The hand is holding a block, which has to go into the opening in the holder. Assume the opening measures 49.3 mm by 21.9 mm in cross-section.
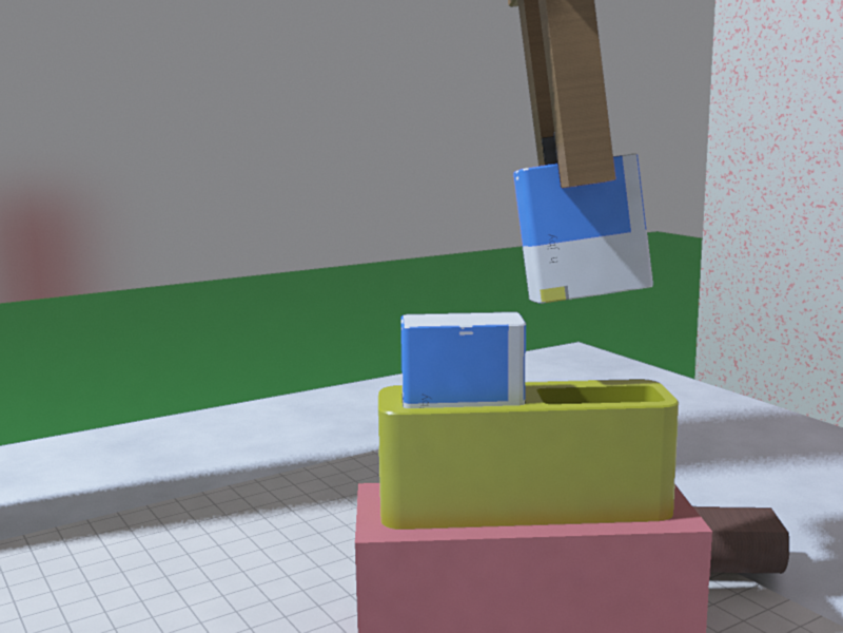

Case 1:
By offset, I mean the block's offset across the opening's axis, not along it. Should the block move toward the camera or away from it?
toward
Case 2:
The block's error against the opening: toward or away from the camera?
Away
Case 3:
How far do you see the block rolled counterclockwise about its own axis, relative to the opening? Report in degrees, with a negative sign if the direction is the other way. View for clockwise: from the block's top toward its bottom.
3
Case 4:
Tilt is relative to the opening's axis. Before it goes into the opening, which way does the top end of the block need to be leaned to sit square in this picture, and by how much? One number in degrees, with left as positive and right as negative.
-8°
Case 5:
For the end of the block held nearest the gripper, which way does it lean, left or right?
left
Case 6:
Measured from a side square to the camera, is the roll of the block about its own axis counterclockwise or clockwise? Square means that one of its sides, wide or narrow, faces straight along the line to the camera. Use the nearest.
Counterclockwise
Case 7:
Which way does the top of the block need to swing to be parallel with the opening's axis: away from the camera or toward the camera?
Toward
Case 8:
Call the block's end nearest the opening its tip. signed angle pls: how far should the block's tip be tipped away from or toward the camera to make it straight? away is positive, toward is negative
+6°
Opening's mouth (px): (599, 394)
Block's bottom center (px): (590, 293)
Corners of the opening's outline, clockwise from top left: (535, 388), (651, 385), (667, 401), (544, 404)
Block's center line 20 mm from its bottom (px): (584, 245)
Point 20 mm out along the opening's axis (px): (601, 347)
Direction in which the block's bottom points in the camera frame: [0.14, 0.99, 0.10]
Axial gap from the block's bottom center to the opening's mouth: 38.5 mm
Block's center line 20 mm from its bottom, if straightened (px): (591, 246)
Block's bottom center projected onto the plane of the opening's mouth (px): (588, 382)
